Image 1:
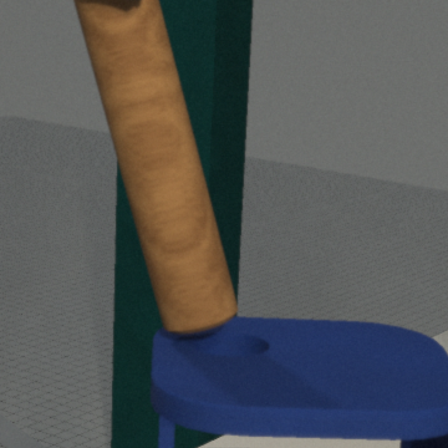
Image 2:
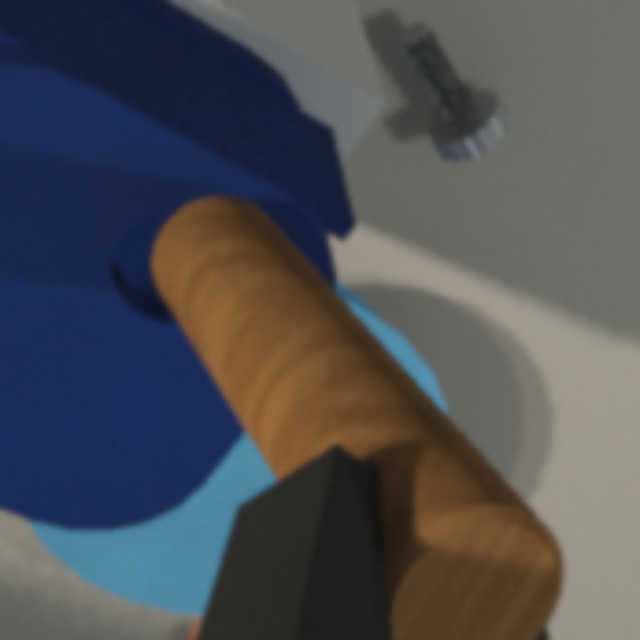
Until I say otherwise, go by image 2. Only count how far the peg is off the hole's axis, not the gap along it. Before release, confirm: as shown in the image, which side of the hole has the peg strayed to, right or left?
Right
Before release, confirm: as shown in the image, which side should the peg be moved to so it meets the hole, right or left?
Left
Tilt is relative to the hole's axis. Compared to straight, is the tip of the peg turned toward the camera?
No
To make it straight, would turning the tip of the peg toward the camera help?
Yes
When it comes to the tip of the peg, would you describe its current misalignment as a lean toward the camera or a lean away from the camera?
Away
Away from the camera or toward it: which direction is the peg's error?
Toward the camera.
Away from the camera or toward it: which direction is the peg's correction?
Away from the camera.
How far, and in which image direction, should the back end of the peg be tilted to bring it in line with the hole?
12° to the left
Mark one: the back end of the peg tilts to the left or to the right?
right
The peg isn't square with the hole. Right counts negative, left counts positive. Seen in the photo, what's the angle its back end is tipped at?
-12°
